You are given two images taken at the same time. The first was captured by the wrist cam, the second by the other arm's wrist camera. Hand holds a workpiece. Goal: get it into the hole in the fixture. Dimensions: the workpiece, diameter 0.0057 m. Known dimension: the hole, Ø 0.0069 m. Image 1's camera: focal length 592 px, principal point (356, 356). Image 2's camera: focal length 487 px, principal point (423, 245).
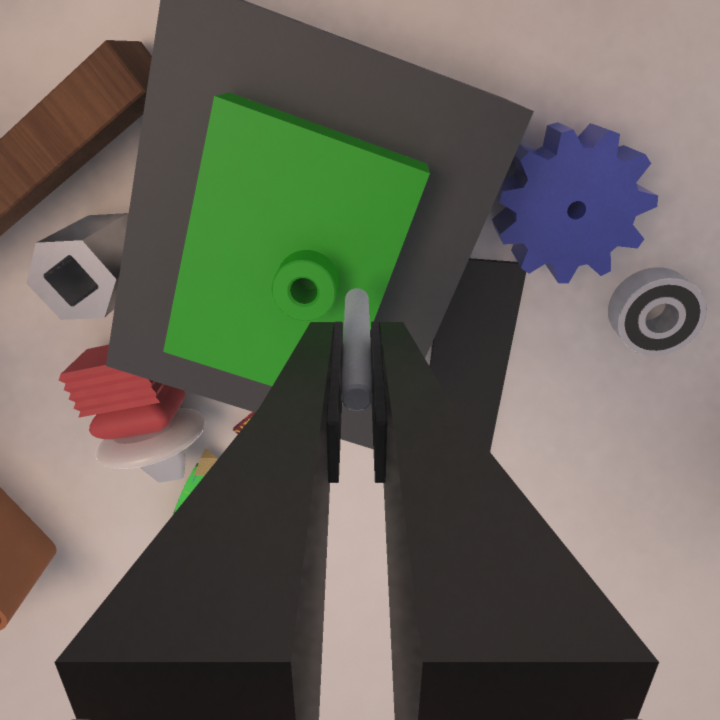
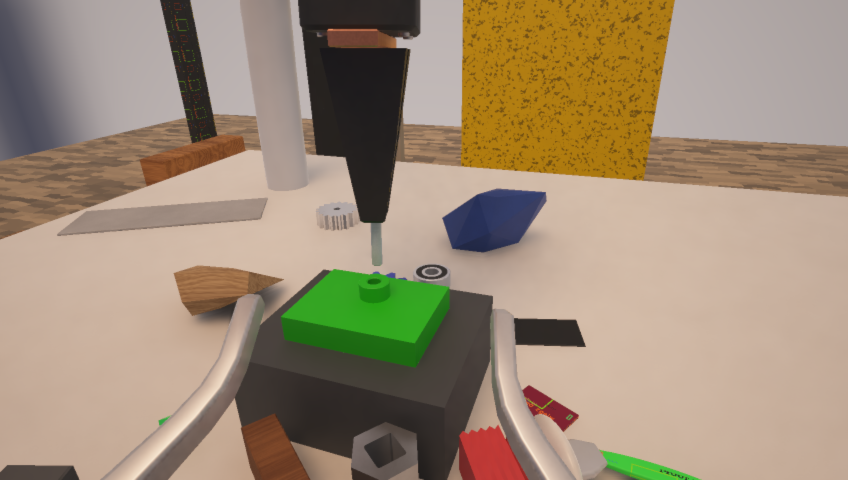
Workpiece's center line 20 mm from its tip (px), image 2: (376, 229)
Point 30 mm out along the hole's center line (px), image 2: (370, 227)
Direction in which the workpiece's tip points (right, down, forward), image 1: [0.00, -0.48, 0.88]
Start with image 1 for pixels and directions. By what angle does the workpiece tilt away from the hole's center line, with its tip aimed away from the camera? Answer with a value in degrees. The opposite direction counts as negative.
-0.2
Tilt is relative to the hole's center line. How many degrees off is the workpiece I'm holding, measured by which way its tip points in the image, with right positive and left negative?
-3.9°
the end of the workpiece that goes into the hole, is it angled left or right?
left
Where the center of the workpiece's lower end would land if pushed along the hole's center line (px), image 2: (377, 268)
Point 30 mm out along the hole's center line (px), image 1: (282, 344)
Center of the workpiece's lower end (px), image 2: (377, 264)
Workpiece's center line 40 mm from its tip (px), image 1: (356, 382)
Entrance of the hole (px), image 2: (374, 280)
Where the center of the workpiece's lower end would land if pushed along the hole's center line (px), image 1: (357, 294)
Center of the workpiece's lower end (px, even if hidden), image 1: (356, 298)
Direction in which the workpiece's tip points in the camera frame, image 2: [0.00, 0.93, 0.36]
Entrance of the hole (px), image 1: (303, 291)
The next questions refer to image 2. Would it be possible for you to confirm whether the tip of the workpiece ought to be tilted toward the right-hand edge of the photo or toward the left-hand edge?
It ought to be tilted toward the right-hand edge.
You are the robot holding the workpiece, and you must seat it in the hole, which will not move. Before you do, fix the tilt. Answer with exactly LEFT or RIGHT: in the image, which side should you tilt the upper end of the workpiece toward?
LEFT
